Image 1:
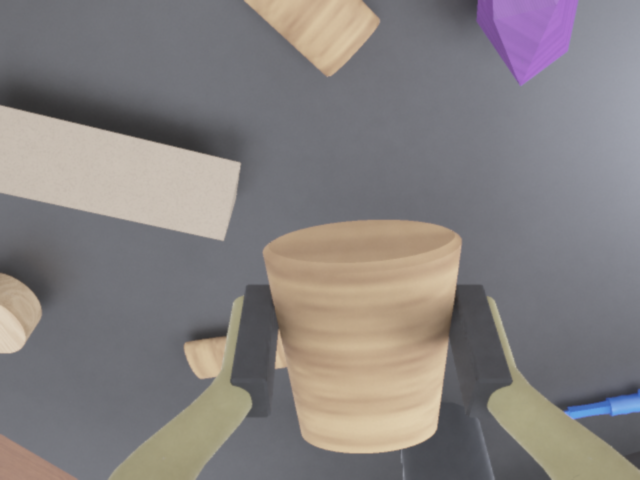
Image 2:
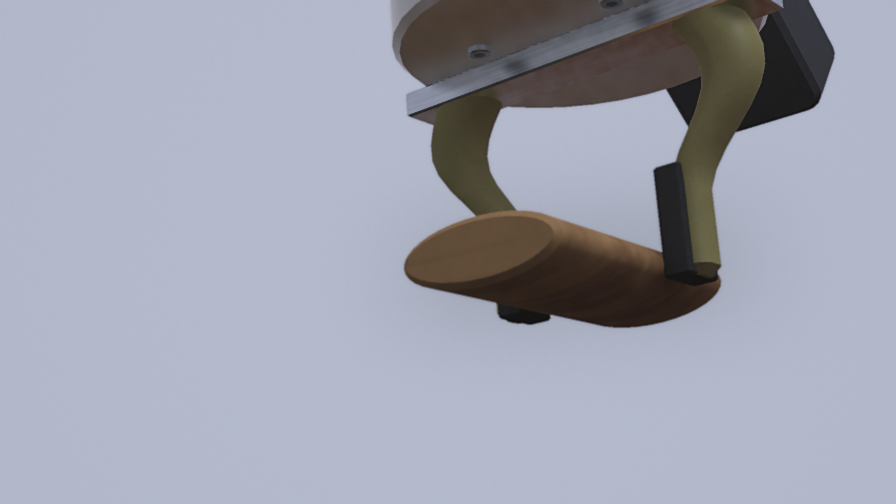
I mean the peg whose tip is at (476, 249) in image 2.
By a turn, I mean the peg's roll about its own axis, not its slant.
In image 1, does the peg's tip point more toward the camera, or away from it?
away
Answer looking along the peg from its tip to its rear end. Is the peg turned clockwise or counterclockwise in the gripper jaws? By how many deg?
clockwise, 1 deg
